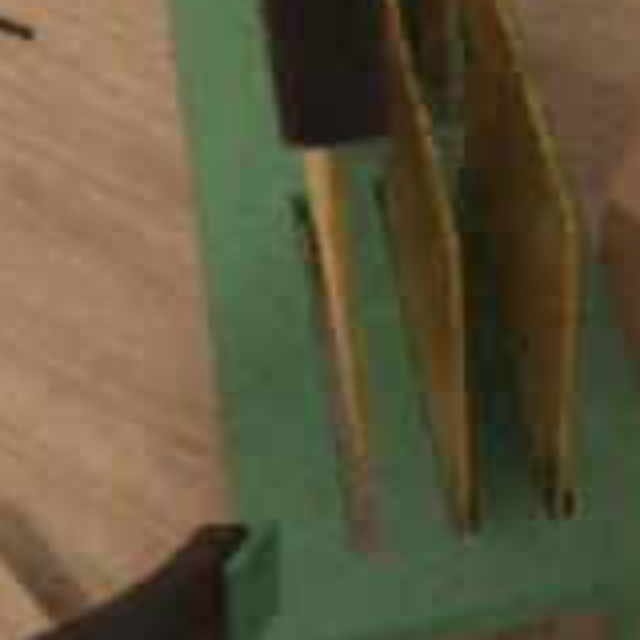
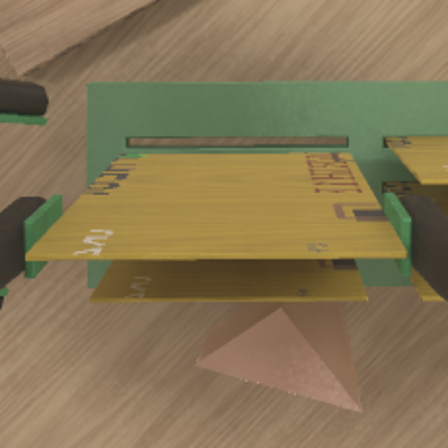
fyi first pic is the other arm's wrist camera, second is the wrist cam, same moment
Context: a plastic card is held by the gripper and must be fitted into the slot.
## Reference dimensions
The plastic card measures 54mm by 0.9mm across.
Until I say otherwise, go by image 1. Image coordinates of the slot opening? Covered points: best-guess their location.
[333, 358]

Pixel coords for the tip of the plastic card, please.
[331, 291]

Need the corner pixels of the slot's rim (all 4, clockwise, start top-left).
[293, 195], [313, 192], [381, 550], [358, 555]

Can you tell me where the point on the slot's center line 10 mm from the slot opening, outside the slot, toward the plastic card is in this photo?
[327, 311]

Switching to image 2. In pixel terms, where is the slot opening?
[237, 143]

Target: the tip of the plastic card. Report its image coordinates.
[235, 155]

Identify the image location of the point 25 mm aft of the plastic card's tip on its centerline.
[231, 175]

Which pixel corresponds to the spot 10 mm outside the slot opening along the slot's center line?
[235, 149]

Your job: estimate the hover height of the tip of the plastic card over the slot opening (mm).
14

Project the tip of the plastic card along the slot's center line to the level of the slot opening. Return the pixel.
[236, 146]

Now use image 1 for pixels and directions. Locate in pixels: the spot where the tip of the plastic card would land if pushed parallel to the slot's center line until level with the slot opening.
[340, 357]

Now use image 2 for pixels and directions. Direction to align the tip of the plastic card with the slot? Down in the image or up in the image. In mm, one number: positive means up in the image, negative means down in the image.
1

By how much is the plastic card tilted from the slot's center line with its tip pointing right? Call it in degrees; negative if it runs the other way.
-0.3

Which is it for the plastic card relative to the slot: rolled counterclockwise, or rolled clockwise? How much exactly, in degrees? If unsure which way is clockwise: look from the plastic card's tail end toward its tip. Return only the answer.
0.0°

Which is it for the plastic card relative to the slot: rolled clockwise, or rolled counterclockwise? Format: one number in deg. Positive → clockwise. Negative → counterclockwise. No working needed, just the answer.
0.0
